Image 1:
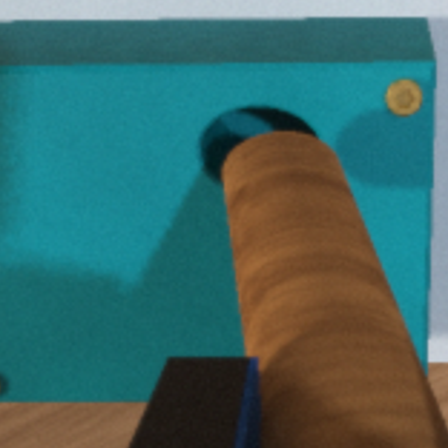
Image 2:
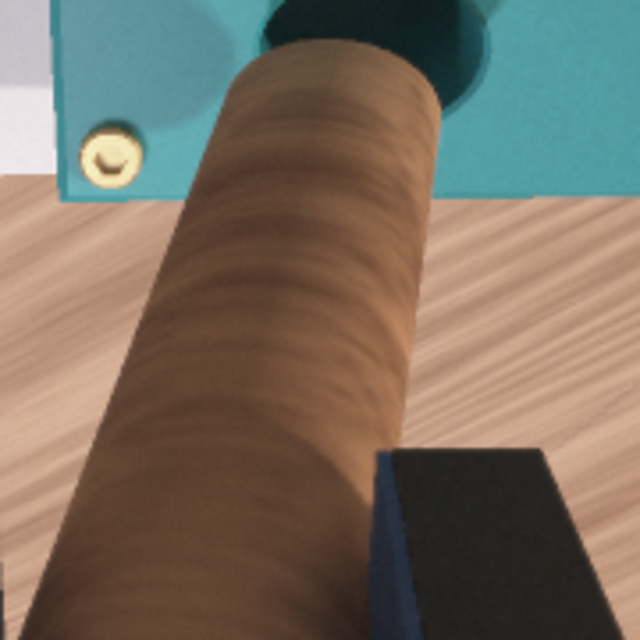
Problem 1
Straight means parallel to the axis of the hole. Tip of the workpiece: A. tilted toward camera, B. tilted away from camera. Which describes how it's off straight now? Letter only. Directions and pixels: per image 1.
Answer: B

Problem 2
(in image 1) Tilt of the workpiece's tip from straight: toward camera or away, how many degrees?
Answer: Away, 3°

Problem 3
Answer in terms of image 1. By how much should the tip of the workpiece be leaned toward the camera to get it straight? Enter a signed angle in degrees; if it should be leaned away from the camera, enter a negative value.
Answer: 3°

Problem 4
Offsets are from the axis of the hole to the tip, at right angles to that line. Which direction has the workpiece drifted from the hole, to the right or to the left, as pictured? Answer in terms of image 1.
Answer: It has drifted to the right.

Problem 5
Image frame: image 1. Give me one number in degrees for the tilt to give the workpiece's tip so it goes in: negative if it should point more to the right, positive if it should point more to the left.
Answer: -8°

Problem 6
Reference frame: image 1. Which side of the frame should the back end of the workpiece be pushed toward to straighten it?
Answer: Left

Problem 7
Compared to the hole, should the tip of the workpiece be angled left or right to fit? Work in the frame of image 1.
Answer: Right.

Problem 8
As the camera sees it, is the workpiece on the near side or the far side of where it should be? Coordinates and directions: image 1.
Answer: the near side

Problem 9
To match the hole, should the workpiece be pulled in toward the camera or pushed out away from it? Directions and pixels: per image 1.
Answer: Pushed out
